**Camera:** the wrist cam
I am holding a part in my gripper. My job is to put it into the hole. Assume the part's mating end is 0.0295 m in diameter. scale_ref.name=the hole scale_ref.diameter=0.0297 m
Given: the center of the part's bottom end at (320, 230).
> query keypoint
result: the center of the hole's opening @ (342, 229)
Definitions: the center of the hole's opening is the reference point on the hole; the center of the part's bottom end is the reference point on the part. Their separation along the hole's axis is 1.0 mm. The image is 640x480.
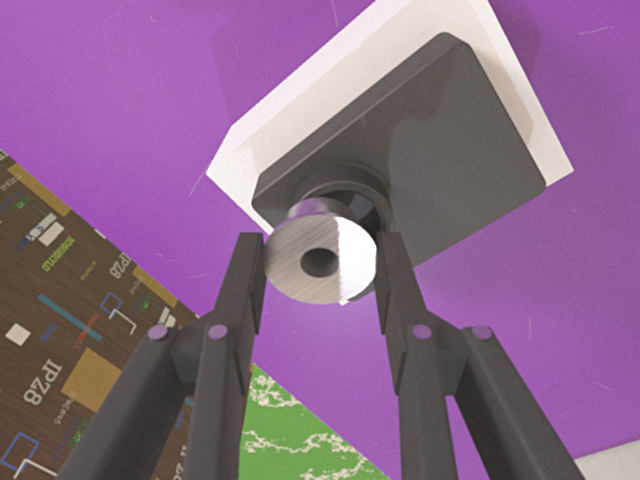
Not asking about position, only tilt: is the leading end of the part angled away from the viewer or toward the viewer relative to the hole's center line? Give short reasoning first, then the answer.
Leading end at (320, 230)
10 mm back along its center line: (320, 246)
If it were straight, that would be at (320, 245)
The difference has a component of 1.3 px away from the viewer
At about 2.27 px/mm, that's 1.3 / 2.27 = 0.6 mm
Its tail end leans asin(0.6 / 10) = 3° that way, so its leading end points toward the viewer
Answer: Toward
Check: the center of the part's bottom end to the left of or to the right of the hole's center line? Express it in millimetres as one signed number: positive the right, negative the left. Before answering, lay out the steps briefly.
Leading end at (320, 230), hole at (342, 229)
Gap along the axis ≈ 1.0 mm
Pushed straight in, it lands at (320, 229)
Its miss has a component of 21.6 px to the left
Scale that way ≈ 2.61 px/mm
Offset = 21.6 / 2.61 = 8.3 mm
Answer: -8.3
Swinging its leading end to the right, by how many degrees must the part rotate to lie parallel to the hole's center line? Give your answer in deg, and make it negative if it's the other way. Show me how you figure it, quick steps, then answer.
Leading end at (320, 230)
10 mm back along its center line: (320, 246)
If it were straight, that would be at (320, 245)
The difference has a component of 0.4 px to the left
At about 2.76 px/mm, that's 0.4 / 2.76 = 0.1 mm
Its tail end leans asin(0.1 / 10) = 1° that way, so its leading end points to the right
Answer: -1
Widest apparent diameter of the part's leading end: 77 px
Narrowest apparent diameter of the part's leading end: 62 px
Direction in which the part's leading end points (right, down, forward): [0.02, -0.60, 0.80]
